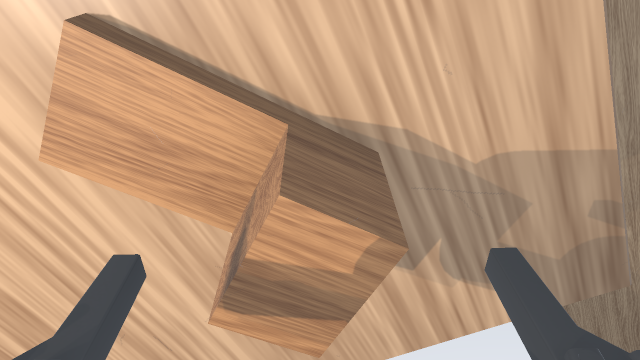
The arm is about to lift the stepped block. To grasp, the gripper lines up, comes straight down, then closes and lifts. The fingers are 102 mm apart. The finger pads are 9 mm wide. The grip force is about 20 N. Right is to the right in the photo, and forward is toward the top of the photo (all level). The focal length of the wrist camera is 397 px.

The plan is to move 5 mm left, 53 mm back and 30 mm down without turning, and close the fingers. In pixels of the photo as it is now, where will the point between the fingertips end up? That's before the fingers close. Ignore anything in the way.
(305, 306)

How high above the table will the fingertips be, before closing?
37 mm

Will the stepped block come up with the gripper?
No
